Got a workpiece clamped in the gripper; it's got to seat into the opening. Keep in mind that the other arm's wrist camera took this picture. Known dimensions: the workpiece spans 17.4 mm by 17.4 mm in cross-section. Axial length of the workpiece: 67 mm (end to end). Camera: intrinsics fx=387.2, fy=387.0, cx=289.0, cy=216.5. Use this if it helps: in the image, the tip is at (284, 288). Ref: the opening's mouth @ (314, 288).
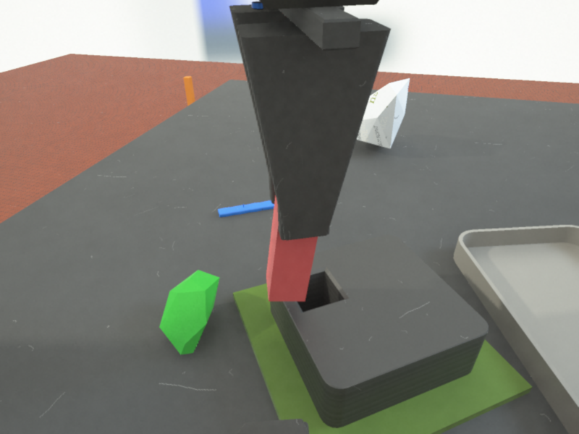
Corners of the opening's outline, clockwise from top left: (285, 279), (324, 268), (344, 297), (302, 309)
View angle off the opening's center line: 46 degrees
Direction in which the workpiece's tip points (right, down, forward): [-0.12, 0.82, 0.56]
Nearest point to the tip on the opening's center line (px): (315, 274)
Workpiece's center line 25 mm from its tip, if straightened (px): (284, 248)
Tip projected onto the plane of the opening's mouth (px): (285, 302)
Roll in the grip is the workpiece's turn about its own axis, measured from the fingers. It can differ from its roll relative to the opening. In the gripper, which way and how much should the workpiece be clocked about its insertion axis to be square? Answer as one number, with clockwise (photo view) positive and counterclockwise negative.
-4°
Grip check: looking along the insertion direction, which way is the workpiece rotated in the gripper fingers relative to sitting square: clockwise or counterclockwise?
Clockwise
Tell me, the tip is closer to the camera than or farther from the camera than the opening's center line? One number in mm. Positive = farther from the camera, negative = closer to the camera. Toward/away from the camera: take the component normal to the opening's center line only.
-10.3
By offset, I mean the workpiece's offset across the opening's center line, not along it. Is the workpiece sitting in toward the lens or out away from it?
in
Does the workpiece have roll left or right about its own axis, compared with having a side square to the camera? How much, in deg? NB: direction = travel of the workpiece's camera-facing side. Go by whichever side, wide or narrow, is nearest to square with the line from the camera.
Right, 12 degrees
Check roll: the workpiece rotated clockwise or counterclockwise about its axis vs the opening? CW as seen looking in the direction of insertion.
Clockwise
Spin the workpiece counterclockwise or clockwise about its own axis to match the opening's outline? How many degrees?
Counterclockwise, 15 degrees
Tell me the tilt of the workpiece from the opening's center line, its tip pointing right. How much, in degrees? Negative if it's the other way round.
-7
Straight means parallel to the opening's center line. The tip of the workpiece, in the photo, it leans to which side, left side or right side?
left
